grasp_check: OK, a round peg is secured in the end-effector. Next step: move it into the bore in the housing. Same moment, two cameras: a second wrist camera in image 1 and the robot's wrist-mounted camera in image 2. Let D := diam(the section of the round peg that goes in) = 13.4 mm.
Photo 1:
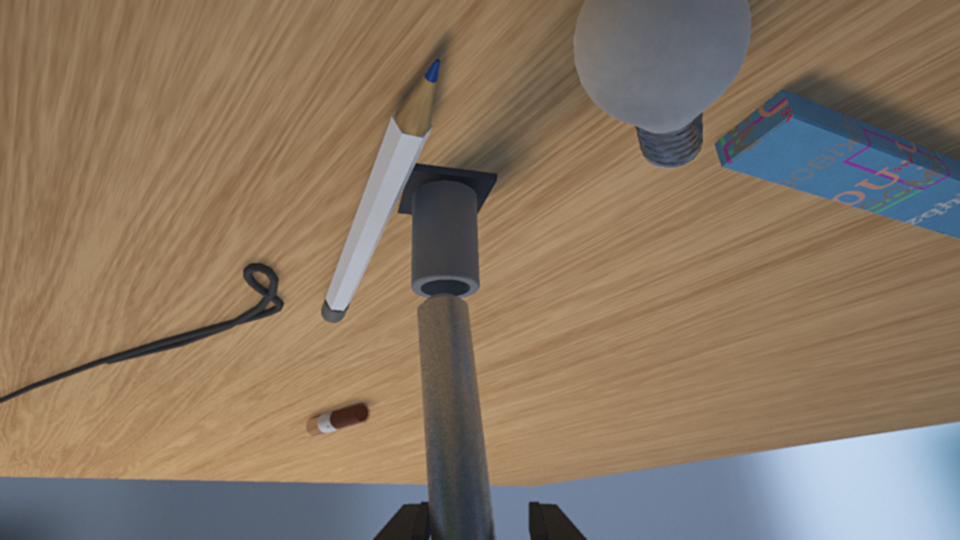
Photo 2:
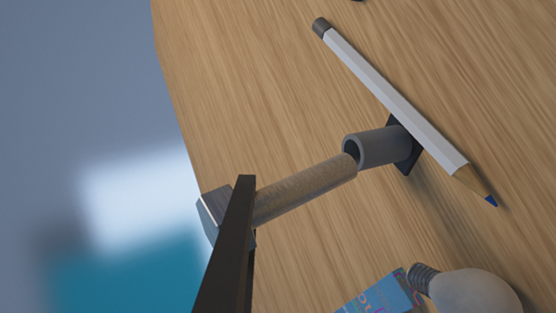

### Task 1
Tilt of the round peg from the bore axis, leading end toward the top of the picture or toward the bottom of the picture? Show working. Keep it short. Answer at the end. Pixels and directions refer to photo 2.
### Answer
Leading end at (350, 164)
50 mm back along its center line: (257, 208)
If it were straight, that would be at (248, 188)
The difference has a component of 20.4 px toward the bottom of the picture
At about 2.48 px/mm, that's 20.4 / 2.48 = 8.2 mm
Its back end leans asin(8.2 / 50) = 9° that way, so its leading end points toward the top of the picture
Answer: up
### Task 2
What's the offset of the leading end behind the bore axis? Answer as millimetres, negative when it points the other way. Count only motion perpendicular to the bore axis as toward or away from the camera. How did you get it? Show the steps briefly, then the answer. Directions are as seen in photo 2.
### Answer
Photo 2: leading end at (350, 164), bore at (351, 153)
Photo 1: leading end at (442, 302), bore at (445, 288)
Let g be the gap along the axis, d the offset away from photo 2's camera, and s the offset downward in photo 2
s ≈ 5.2 mm
In photo 2 it looks 1.8 mm out along the axis: 0.84 g + 0.55 d - 0.01 s = 1.8
In photo 1 it looks -0.9 mm across the axis (right is positive): 0.61 d + 0.79 s = -0.9
Solving: g = 7.6 mm, d = -8.2 mm
Answer: -8.2
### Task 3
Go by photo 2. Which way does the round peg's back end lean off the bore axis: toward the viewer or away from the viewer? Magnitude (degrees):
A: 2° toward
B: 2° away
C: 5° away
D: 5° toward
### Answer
D
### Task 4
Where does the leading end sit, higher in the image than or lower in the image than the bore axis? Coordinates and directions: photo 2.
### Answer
lower
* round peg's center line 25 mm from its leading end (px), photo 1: (450, 394)
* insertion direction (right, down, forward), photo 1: [-0.03, -0.92, 0.39]
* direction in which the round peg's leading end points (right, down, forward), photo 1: [-0.12, -0.84, 0.54]
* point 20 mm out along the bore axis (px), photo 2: (316, 160)
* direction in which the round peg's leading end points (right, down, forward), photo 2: [0.84, -0.33, 0.43]
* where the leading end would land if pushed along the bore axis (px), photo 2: (363, 161)
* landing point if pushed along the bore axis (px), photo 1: (441, 275)
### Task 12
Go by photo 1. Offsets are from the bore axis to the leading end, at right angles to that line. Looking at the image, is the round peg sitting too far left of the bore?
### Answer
Yes
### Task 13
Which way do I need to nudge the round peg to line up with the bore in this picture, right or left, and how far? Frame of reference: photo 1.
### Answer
Right, 1.0 mm
